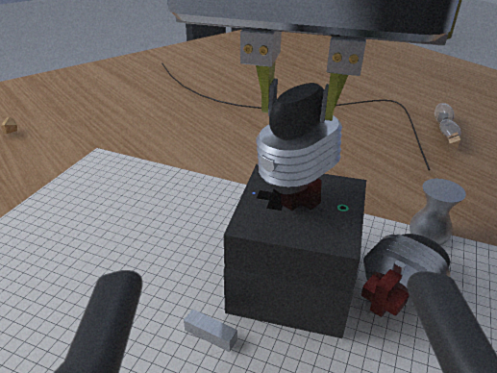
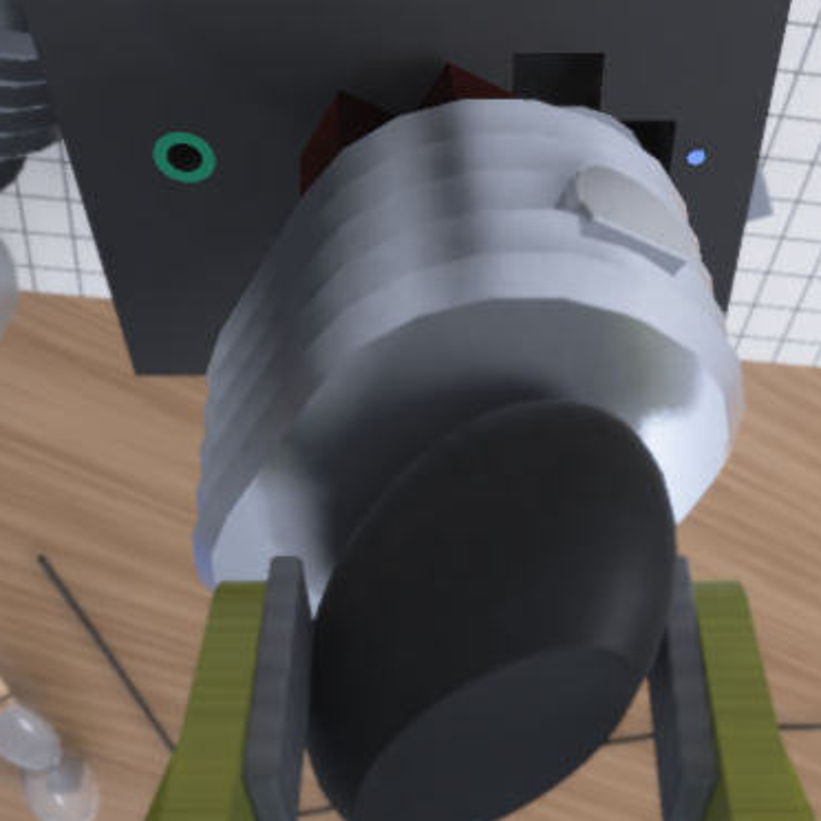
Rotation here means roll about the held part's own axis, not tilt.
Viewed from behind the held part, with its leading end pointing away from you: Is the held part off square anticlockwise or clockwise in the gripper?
clockwise
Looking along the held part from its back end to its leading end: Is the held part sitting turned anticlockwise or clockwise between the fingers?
clockwise
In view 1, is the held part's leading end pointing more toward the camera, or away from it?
away
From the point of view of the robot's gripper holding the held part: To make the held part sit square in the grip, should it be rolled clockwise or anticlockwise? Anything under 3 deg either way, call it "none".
anticlockwise
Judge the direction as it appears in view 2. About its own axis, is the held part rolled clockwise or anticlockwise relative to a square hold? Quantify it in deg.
clockwise, 32 deg
